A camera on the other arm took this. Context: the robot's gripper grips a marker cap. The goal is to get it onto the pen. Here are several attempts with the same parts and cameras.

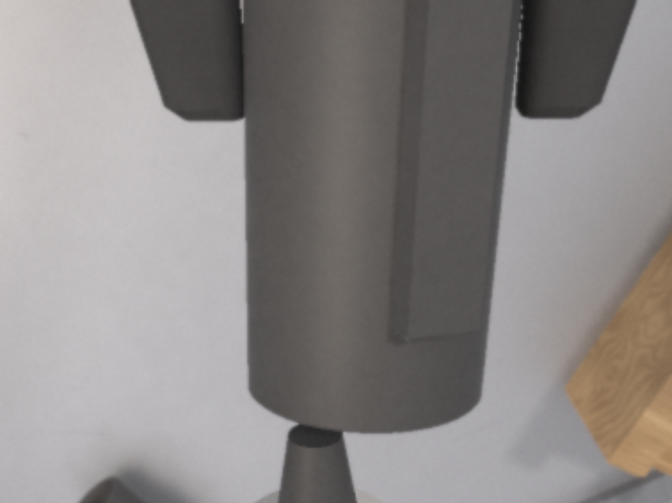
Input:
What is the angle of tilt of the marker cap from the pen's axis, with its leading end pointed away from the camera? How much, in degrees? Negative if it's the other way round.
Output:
-6

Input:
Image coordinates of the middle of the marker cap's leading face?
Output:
(364, 388)

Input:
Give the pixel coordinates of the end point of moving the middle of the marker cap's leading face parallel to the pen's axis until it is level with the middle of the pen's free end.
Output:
(364, 433)

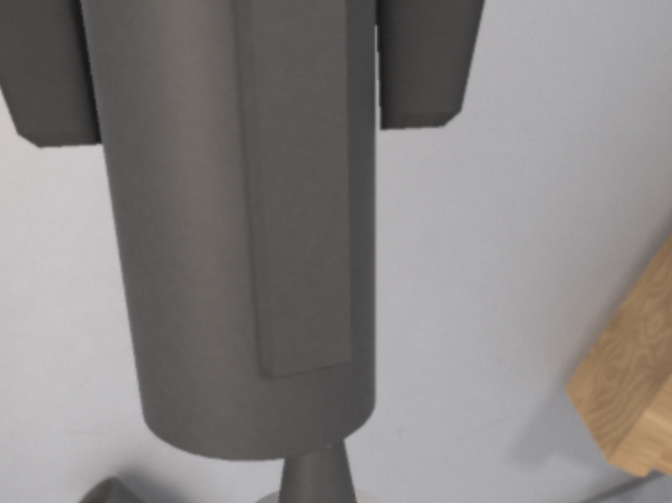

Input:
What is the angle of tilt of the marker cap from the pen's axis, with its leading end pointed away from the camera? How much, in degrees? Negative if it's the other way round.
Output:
0

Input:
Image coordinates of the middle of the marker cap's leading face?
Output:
(260, 404)

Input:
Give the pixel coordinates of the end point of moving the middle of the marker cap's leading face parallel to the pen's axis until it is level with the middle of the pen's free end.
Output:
(262, 436)
